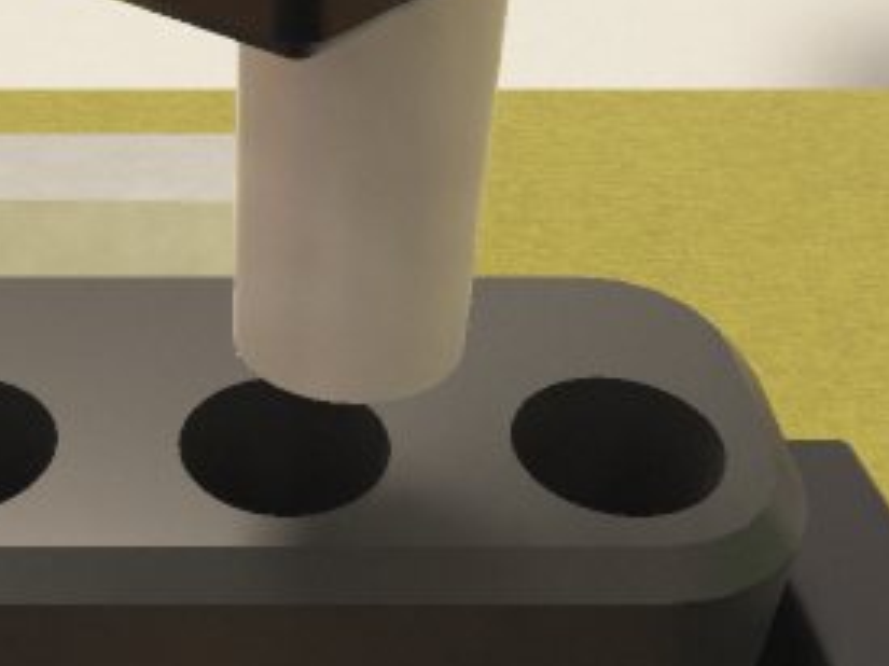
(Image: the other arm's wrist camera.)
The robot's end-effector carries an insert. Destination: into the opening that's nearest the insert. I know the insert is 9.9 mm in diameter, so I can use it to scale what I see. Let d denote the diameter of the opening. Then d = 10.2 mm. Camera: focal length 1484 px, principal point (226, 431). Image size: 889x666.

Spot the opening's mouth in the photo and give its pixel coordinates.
(284, 443)
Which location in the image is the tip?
(348, 335)
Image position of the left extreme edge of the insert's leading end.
(233, 329)
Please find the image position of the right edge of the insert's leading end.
(463, 341)
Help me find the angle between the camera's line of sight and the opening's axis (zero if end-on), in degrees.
49 deg
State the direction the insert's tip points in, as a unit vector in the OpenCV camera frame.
[-0.01, 0.79, 0.61]
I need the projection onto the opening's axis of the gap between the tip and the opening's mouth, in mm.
8.7 mm
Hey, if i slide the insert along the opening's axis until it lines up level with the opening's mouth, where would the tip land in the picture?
(338, 483)
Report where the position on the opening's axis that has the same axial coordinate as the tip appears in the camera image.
(289, 296)
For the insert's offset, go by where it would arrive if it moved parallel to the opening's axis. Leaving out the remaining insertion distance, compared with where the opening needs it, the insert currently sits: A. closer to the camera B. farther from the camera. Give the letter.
A
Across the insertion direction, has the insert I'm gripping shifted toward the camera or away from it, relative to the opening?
It has shifted toward the camera.
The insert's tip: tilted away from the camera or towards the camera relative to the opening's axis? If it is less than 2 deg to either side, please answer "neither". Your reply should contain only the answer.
Towards
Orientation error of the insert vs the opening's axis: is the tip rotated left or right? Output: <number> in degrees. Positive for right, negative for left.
0
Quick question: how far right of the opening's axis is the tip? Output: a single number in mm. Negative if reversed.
2.6
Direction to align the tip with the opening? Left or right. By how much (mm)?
Left, 2.6 mm
